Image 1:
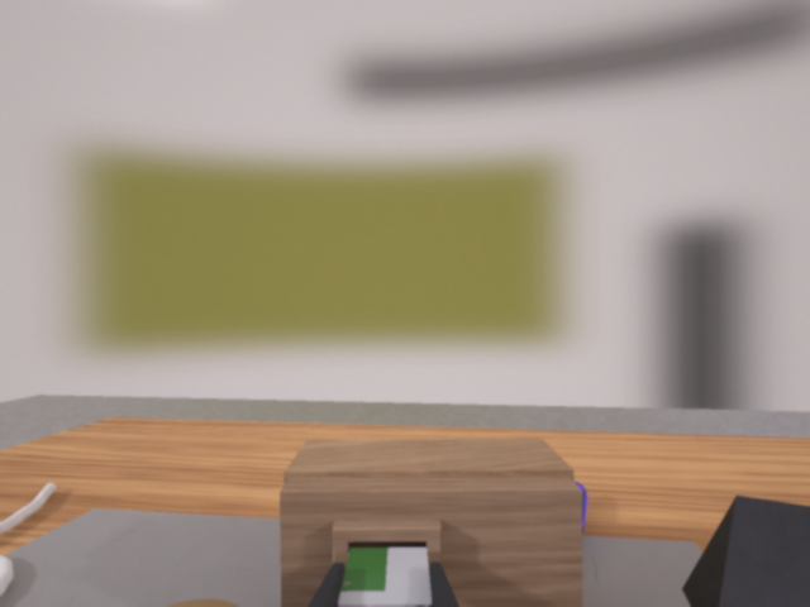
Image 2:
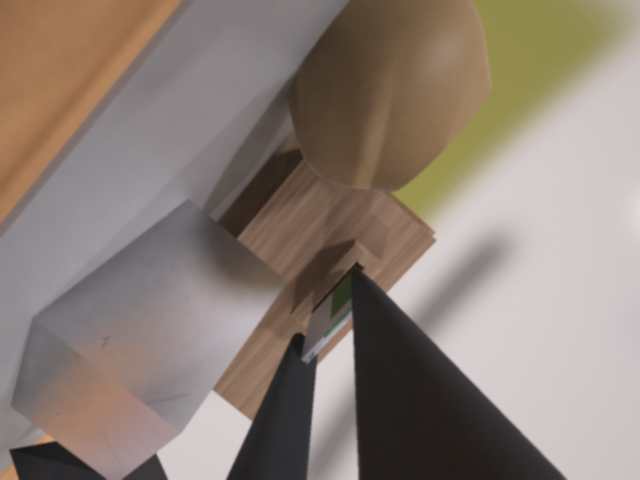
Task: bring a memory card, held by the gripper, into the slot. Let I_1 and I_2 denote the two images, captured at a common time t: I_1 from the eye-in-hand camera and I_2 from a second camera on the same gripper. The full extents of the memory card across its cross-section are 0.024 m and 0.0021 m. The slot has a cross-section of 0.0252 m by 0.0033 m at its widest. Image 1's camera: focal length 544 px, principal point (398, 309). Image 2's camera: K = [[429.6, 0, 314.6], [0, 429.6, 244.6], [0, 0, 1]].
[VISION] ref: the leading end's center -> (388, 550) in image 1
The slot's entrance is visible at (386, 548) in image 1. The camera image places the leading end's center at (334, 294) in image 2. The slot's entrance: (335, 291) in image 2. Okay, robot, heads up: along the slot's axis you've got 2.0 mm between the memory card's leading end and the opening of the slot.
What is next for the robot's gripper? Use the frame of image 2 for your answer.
It's lined up and straight, so guide it straight in.
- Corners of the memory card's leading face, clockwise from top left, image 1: (350, 547), (426, 547), (426, 553), (350, 554)
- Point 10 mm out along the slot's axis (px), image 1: (385, 563)
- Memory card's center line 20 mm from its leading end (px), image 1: (386, 583)
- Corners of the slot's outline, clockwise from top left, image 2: (356, 261), (363, 267), (315, 319), (308, 313)
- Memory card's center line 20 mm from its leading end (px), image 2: (333, 315)
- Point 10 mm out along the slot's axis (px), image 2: (335, 300)
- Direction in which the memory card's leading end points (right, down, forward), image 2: [0.06, -0.21, 0.98]
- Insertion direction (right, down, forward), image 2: [0.06, -0.20, 0.98]
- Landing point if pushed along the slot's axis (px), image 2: (334, 292)
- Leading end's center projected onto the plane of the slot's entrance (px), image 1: (388, 548)
